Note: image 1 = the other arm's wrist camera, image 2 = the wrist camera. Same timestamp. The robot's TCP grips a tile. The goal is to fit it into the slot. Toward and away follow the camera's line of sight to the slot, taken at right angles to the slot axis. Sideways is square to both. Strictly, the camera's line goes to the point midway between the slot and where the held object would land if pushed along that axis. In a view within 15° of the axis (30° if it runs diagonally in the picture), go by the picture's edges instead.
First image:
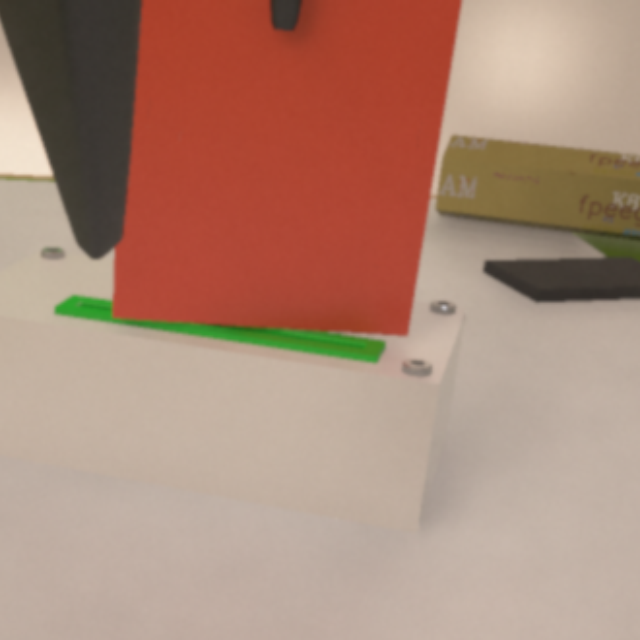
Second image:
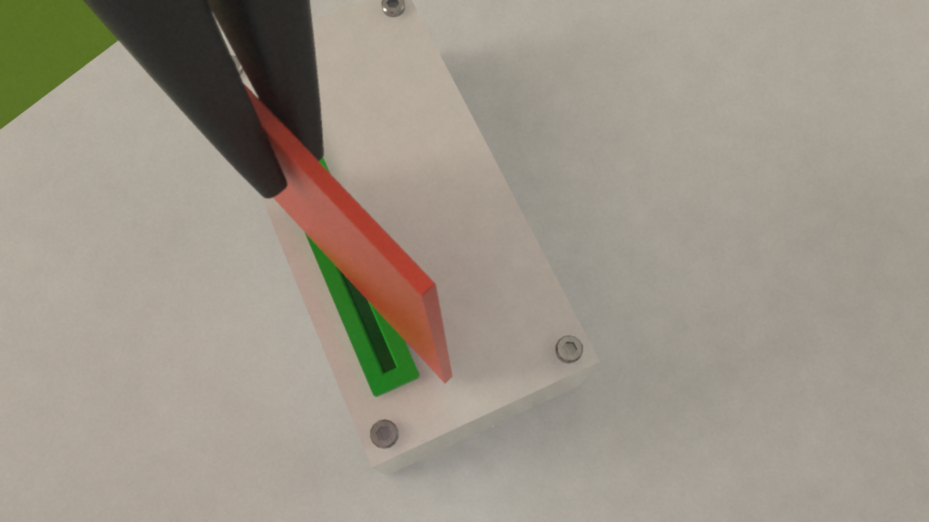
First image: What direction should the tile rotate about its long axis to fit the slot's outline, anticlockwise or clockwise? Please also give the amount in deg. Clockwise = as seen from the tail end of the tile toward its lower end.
18° clockwise
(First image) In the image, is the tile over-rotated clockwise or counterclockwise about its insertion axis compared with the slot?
counterclockwise
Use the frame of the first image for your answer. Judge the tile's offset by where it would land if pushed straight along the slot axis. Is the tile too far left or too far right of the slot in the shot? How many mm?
Right, 10 mm
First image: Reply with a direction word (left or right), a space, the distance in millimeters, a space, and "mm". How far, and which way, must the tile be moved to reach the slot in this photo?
left 10 mm
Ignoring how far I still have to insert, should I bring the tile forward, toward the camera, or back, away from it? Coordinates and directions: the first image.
I should bring it back.
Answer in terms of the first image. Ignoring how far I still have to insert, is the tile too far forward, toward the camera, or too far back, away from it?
It's too far forward.
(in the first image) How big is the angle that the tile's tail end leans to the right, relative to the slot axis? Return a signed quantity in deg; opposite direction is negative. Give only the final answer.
1
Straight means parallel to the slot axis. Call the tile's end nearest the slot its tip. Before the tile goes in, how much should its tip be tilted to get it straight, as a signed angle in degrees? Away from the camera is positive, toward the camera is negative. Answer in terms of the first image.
-2°
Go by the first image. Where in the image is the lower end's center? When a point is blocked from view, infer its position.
[261, 325]
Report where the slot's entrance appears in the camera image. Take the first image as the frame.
[217, 323]
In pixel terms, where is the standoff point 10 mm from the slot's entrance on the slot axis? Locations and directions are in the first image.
[219, 280]
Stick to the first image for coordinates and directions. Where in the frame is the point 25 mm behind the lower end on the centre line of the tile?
[271, 215]
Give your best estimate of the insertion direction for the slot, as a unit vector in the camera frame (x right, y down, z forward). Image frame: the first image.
[-0.06, 0.90, 0.44]
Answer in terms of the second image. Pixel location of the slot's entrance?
[336, 245]
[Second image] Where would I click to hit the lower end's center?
[354, 278]
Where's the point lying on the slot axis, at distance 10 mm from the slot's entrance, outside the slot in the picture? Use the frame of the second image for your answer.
[329, 230]
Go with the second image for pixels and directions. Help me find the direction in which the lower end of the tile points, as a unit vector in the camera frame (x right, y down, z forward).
[0.01, 0.28, 0.96]
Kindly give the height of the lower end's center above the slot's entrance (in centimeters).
0.1
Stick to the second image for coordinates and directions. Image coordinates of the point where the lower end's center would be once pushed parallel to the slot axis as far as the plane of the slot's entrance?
[355, 279]
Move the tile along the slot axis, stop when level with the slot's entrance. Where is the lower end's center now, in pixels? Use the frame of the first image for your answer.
[260, 329]
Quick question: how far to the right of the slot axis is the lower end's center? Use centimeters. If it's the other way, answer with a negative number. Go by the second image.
0.1
